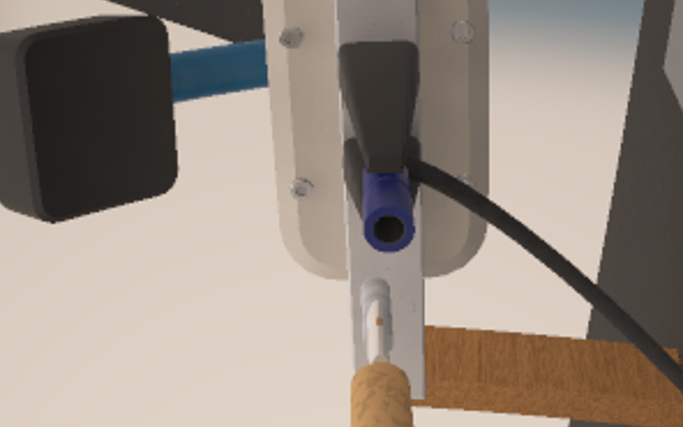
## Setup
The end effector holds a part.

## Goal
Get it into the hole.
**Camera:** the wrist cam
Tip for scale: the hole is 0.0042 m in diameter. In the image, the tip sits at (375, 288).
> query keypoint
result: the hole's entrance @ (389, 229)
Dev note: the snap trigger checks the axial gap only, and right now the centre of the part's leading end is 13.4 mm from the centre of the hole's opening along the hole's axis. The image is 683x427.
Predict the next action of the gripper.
Tilt the part's rear end 4 deg nearer to the camera, pivoting on its tip. Move the part 2.2 mm to the right and 3.0 mm nearer to the camera. Then slide it straight in.
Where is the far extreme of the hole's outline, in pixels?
(389, 243)
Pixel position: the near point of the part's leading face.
(374, 276)
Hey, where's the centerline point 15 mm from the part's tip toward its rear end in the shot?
(378, 348)
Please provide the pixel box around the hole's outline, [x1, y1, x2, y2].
[374, 216, 404, 243]
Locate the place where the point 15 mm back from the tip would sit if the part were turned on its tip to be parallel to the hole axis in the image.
(376, 341)
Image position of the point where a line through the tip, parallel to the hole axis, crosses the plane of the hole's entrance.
(374, 249)
